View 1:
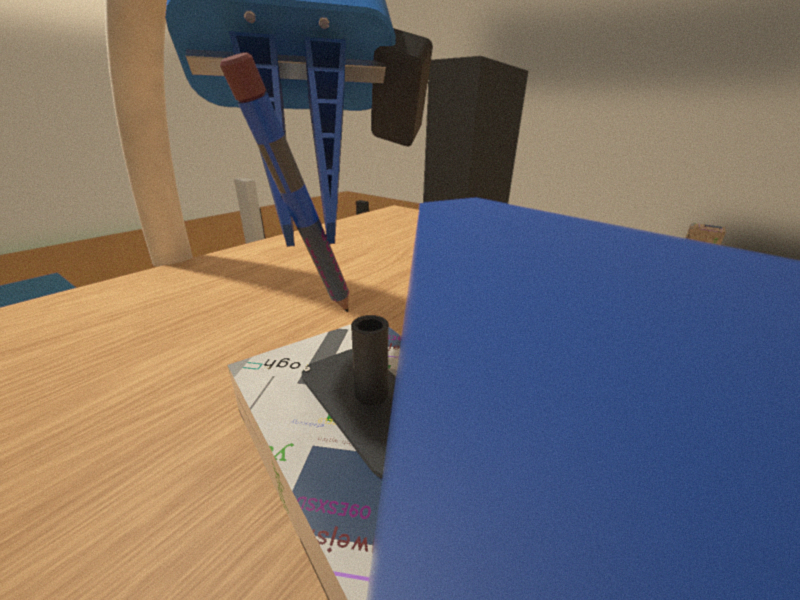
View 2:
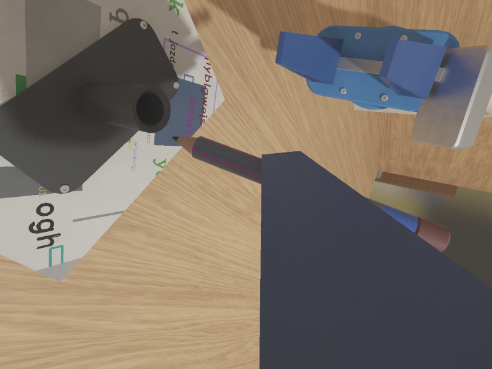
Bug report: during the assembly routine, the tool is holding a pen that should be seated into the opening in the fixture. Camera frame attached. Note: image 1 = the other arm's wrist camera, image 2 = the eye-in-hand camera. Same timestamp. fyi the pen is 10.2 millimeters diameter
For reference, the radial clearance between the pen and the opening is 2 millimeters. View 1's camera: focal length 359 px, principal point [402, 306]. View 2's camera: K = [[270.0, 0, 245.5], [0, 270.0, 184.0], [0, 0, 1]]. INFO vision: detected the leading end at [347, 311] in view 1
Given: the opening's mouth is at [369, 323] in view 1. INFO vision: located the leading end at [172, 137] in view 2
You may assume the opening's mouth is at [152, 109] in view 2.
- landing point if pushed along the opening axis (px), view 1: [348, 326]
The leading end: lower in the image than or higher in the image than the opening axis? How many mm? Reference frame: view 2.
lower, 10 mm
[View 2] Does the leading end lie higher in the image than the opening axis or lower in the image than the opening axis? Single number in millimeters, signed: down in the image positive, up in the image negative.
10
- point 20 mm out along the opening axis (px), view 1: [369, 290]
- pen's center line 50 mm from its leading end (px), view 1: [312, 232]
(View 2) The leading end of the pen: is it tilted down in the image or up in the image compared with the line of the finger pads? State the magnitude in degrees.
up, 16°
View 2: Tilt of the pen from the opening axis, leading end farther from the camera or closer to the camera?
closer
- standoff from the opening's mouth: 9 mm
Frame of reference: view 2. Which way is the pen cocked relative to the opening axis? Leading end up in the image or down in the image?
up
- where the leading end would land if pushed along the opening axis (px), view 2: [160, 134]
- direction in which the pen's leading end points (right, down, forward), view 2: [-0.91, -0.36, 0.21]
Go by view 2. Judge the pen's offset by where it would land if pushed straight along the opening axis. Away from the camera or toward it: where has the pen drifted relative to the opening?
Away from it
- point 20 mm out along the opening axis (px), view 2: [183, 114]
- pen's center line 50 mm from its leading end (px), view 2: [276, 177]
